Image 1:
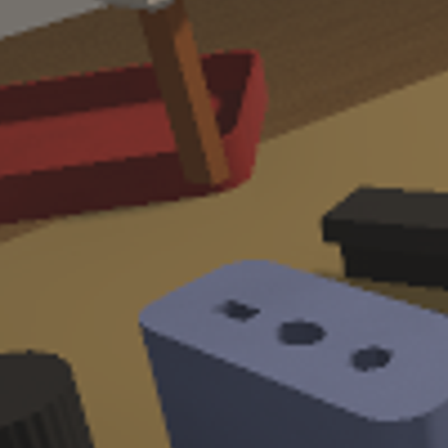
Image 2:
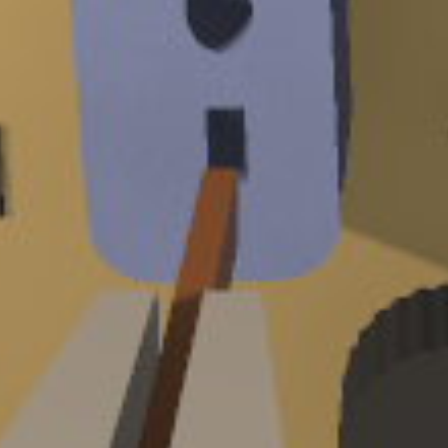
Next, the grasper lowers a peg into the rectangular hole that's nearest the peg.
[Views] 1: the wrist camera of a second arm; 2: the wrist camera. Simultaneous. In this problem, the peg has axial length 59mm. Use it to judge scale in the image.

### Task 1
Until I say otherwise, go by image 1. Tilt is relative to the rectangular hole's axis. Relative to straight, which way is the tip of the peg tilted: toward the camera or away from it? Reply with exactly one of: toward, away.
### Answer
toward
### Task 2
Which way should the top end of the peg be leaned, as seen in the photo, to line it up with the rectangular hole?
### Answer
Right
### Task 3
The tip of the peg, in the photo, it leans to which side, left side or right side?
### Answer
right
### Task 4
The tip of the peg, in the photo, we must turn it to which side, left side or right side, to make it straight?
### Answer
left
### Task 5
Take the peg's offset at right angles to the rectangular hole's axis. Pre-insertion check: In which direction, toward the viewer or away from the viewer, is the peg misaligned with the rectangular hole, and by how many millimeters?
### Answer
Toward the viewer, 4.3 mm
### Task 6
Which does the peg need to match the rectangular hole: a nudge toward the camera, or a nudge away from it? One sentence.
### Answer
It needs a nudge away from the camera.
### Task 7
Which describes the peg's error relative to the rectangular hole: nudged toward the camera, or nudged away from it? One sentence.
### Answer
It's nudged toward the camera.
